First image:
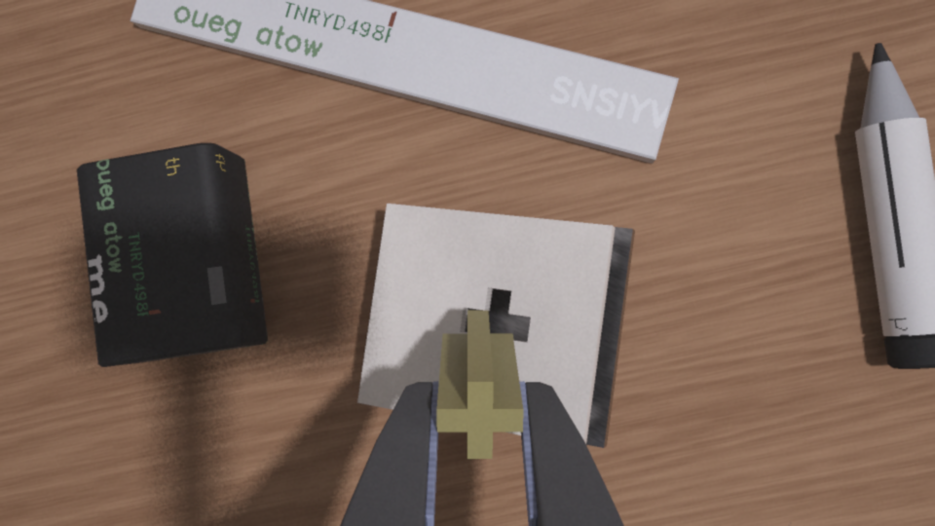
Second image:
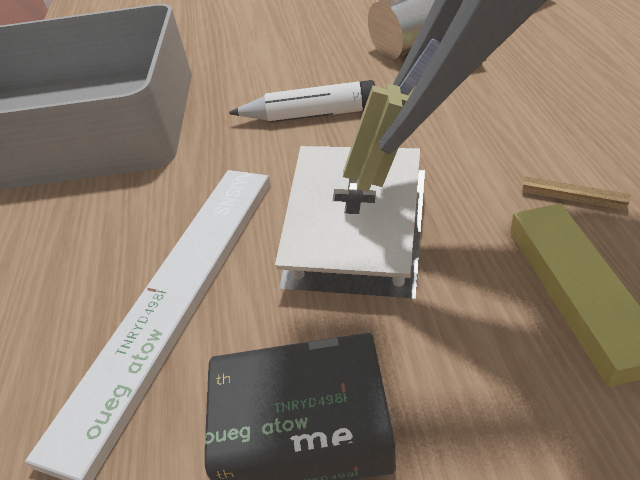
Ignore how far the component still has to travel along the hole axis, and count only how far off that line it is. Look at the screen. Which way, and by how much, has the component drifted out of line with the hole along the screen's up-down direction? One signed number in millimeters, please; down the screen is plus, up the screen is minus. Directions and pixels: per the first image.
+4.7 mm
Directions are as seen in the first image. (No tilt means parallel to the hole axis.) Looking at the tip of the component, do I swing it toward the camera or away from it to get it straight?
Toward
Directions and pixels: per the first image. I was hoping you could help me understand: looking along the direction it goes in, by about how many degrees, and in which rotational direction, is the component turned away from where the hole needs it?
4.4° counterclockwise
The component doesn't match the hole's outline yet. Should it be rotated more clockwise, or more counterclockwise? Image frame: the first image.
It should be rotated more clockwise.
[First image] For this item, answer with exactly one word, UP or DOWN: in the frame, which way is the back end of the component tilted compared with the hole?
DOWN
